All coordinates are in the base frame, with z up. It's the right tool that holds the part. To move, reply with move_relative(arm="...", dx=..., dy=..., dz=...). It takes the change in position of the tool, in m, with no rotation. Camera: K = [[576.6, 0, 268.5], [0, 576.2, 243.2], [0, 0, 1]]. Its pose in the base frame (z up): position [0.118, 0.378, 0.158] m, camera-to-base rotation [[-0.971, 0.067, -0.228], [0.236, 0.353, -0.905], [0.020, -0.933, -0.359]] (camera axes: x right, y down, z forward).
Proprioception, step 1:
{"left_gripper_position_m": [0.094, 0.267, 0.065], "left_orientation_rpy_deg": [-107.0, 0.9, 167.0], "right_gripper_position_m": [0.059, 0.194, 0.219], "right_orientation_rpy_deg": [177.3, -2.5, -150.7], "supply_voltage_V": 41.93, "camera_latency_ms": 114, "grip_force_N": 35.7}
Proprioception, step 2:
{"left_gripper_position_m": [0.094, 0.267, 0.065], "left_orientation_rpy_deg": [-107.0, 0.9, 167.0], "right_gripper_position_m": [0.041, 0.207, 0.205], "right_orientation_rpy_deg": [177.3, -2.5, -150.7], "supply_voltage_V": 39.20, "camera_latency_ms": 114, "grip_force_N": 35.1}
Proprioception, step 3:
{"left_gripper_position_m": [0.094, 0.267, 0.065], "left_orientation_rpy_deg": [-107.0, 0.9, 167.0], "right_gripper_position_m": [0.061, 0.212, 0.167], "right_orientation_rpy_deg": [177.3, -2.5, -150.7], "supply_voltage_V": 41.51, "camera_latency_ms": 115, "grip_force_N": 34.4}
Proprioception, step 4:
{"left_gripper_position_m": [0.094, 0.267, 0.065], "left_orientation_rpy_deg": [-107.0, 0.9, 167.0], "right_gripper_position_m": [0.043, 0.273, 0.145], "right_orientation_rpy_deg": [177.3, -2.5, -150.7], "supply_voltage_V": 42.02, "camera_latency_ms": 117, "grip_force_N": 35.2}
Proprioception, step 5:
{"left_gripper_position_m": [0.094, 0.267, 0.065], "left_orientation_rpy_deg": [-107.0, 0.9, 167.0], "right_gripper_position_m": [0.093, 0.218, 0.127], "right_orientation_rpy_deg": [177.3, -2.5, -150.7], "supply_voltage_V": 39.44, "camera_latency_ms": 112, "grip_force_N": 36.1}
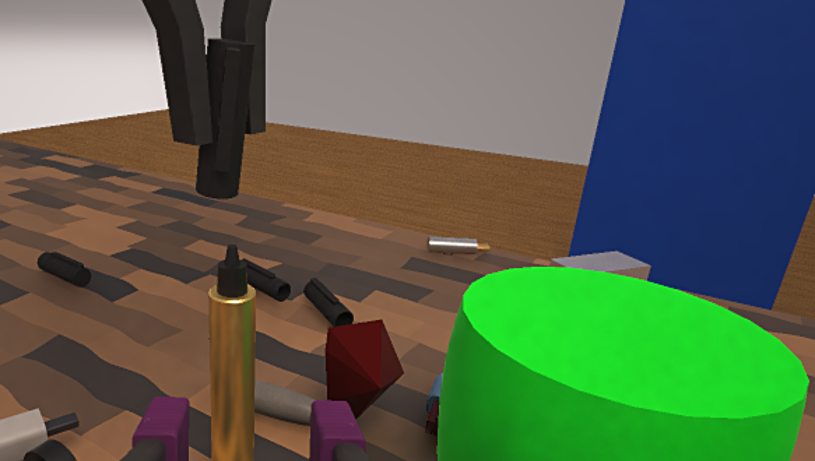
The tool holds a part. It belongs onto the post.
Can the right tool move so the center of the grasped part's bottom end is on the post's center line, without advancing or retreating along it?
move_relative(arm="right", dx=-0.004, dy=0.000, dz=0.000)

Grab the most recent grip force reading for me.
36.1 N
